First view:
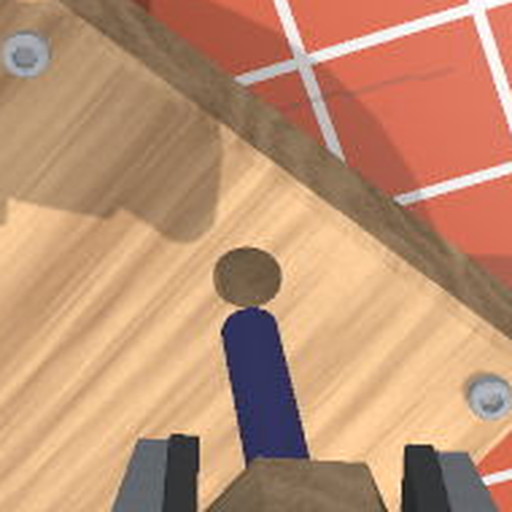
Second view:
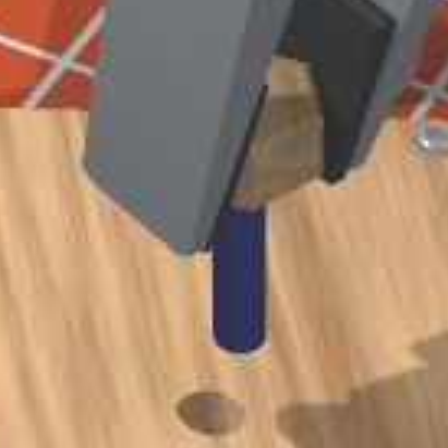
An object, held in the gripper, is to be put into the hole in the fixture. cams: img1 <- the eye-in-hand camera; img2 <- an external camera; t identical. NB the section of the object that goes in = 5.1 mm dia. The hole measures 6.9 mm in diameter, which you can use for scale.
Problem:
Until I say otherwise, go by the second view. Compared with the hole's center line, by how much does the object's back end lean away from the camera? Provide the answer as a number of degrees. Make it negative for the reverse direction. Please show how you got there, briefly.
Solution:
Tip at (239, 336)
10 mm back along its center line: (239, 257)
If it were straight, that would be at (255, 254)
The difference has a component of 4.4 px toward the camera
At about 6.3 px/mm, that's 4.4 / 6.3 = 0.7 mm
Its back end leans asin(0.7 / 10) = 4° that way, so its tip points away from the camera
Answer: -4
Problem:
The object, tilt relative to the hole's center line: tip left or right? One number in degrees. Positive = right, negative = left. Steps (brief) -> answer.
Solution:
Tip at (239, 336)
10 mm back along its center line: (239, 257)
If it were straight, that would be at (255, 254)
The difference has a component of 14.9 px left
At about 10.49 px/mm, that's 14.9 / 10.49 = 1.4 mm
Its back end leans asin(1.4 / 10) = 8° that way, so its tip points right
Answer: 8
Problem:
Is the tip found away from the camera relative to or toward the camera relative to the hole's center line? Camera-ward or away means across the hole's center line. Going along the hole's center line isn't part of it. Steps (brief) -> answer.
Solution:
The second view: tip at (239, 336), hole at (211, 413)
The first view: tip at (249, 330), hole at (247, 277)
Let g be the gap along the axis, d the offset away from the second view's camera, and s the offset to the right in the second view
s ≈ 1.3 mm
In the second view it looks 7.8 mm out along the axis: 0.78 g + 0.63 d = 7.8
In the first view it looks 0.2 mm across the axis (right is positive): -0.83 d - 0.56 s = 0.2
Solving: g = 10.9 mm, d = -1.1 mm
Answer: toward
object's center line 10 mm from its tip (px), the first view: (266, 411)
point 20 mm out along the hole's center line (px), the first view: (248, 414)
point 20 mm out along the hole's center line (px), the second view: (242, 253)
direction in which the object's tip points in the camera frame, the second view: [0.01, 0.78, 0.63]
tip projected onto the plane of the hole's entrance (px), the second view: (223, 422)
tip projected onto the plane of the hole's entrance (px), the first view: (248, 262)
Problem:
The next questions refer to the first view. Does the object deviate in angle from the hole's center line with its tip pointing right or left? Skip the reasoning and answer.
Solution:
left
